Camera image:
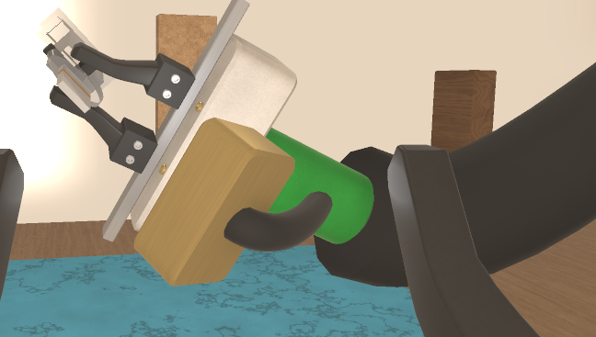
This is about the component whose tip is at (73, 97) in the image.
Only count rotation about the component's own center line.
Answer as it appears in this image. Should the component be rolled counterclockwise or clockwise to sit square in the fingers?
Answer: Counterclockwise
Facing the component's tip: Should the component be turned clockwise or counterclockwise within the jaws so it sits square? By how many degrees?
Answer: Counterclockwise, 21°
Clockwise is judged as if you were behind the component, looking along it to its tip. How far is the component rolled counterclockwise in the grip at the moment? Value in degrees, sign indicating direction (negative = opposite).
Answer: +21
